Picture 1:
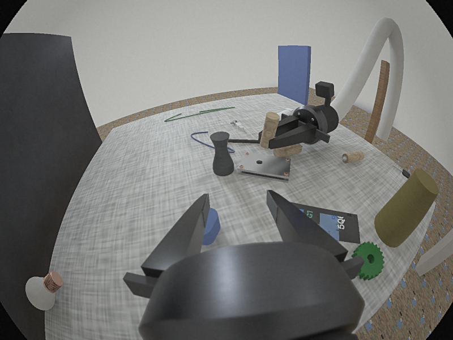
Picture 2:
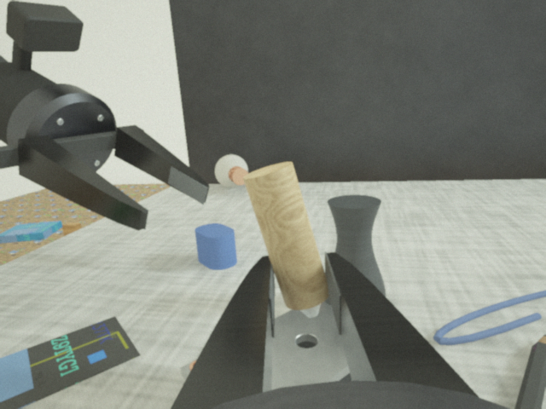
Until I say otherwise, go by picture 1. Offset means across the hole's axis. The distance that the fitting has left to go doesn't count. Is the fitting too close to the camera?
No.
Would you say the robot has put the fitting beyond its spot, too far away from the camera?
Yes
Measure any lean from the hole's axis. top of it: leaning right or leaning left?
right
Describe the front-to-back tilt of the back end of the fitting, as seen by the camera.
Leaning toward the camera
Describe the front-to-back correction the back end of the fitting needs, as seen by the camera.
Leaning away from the camera
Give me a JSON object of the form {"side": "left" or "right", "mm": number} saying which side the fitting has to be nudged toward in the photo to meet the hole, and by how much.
{"side": "left", "mm": 7.9}
